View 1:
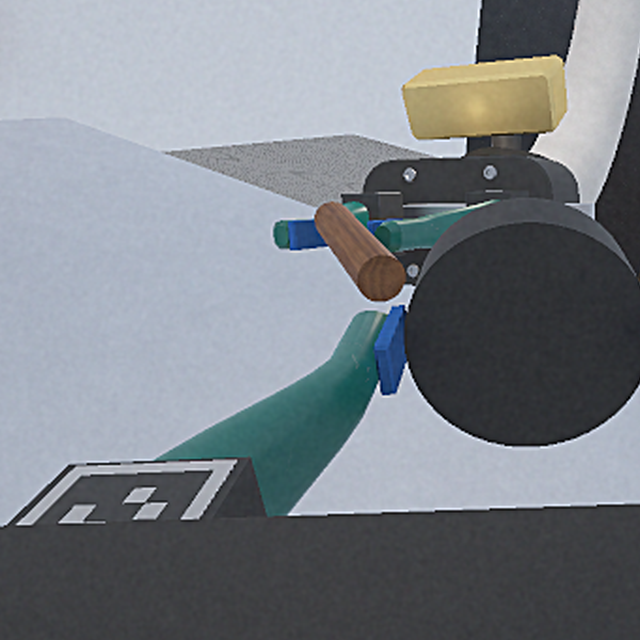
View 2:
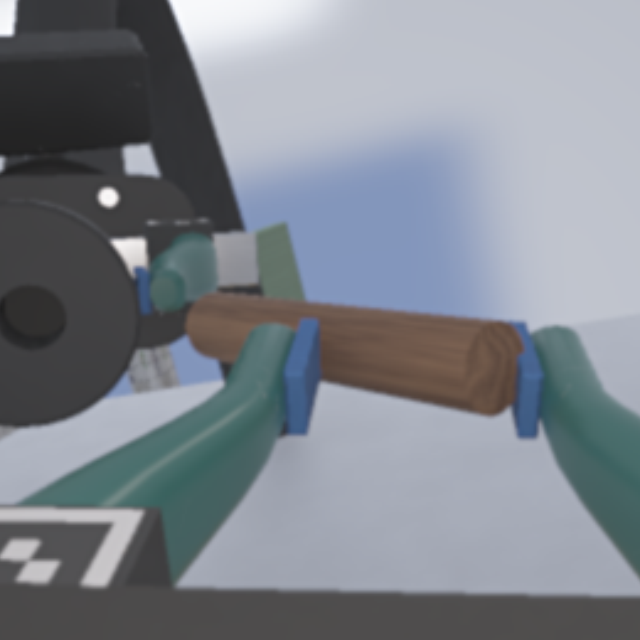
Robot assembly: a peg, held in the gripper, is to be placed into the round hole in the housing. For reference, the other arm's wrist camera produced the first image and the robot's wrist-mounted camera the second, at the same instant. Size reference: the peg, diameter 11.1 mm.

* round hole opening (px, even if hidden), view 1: (516, 304)
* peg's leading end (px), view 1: (381, 278)
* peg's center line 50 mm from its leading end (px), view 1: (338, 226)
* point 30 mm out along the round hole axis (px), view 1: (513, 255)
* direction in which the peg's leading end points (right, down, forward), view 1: [0.39, 0.37, -0.84]
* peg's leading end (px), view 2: (216, 325)
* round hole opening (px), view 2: (31, 317)
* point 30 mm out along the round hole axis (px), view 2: (16, 346)
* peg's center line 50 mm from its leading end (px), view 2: (438, 360)
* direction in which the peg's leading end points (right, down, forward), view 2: [-0.68, -0.12, 0.72]
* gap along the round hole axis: 21.3 mm
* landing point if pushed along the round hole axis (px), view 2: (200, 309)
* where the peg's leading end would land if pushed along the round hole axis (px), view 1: (362, 316)

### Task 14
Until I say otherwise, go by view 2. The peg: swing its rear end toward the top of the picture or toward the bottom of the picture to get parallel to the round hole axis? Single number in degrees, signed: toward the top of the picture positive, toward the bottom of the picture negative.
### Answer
-2

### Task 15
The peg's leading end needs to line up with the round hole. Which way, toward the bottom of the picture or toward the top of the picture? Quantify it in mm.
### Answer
down, 0.2 mm

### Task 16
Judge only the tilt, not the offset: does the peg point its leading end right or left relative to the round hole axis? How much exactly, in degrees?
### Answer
left, 24°

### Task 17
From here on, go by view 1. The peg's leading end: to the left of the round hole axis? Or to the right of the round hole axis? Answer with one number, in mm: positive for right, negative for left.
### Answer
-28.0

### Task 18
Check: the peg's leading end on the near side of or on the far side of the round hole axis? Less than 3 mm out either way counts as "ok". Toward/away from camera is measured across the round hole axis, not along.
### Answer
far side

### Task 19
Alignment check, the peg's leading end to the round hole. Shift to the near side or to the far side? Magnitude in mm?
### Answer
near side, 9.9 mm
